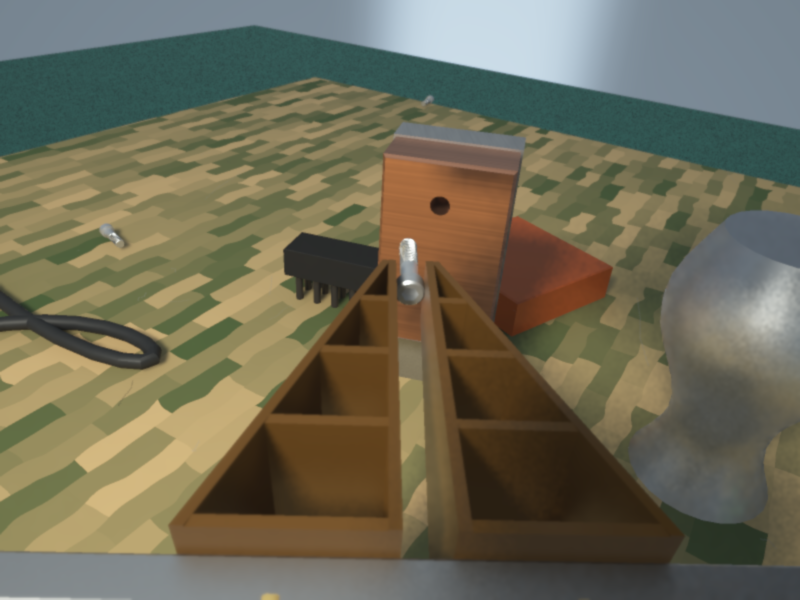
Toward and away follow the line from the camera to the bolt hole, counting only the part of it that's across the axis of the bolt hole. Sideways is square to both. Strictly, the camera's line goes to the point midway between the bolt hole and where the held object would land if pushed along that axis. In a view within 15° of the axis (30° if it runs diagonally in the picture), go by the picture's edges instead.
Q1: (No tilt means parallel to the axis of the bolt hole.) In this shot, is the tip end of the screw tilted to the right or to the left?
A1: It's tilted to the left.

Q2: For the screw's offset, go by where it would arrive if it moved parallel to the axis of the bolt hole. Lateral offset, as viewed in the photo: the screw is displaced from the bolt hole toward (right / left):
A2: Left

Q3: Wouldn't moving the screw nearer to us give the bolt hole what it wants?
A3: No

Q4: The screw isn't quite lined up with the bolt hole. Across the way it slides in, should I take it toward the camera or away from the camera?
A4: away

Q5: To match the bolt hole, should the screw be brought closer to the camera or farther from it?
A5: Farther
